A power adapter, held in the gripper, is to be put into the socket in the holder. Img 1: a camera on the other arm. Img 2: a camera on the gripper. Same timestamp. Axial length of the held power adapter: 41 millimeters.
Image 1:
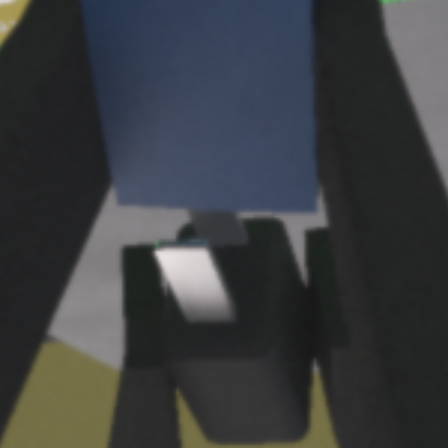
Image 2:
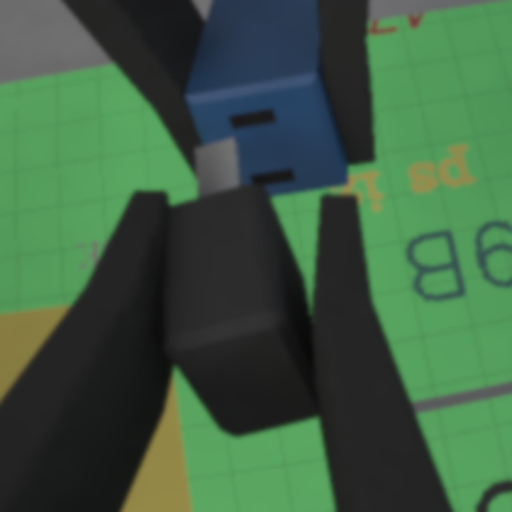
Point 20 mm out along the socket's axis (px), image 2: (252, 232)
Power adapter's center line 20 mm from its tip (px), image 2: (237, 265)
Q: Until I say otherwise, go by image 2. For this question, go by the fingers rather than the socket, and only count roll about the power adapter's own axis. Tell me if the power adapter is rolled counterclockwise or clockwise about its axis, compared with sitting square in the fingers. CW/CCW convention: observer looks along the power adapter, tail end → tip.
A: Counterclockwise
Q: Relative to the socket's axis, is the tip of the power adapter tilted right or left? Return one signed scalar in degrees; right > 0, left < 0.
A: -10
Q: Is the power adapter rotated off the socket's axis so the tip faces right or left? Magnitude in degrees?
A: 10 degrees left
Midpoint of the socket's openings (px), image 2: (262, 149)
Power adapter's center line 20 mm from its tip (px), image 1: (227, 298)
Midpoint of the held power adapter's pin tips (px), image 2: (228, 174)
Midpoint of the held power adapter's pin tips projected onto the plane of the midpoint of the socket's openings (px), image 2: (234, 142)
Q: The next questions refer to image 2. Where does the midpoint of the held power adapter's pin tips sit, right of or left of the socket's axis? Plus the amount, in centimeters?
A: 0.5 cm left
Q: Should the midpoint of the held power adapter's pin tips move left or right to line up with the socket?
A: Right
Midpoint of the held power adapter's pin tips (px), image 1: (187, 202)
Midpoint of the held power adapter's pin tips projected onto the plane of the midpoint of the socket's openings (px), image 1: (181, 154)
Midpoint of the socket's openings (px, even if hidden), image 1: (219, 143)
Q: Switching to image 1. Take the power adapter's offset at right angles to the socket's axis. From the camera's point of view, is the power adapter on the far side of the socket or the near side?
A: The near side
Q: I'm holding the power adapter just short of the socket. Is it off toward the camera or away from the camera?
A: It's off toward the camera.
